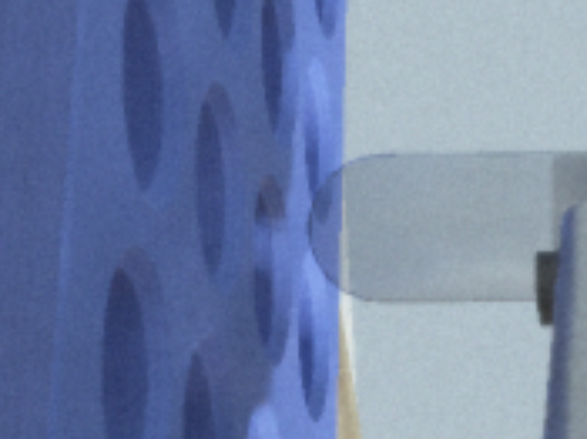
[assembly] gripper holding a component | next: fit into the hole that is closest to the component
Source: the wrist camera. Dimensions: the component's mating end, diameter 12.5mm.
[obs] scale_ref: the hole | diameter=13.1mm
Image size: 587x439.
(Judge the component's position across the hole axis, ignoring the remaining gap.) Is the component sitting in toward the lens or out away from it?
out

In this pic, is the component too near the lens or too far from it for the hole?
Too far

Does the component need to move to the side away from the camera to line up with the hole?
No

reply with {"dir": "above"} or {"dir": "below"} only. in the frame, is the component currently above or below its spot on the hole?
{"dir": "above"}

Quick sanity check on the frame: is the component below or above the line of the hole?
Above
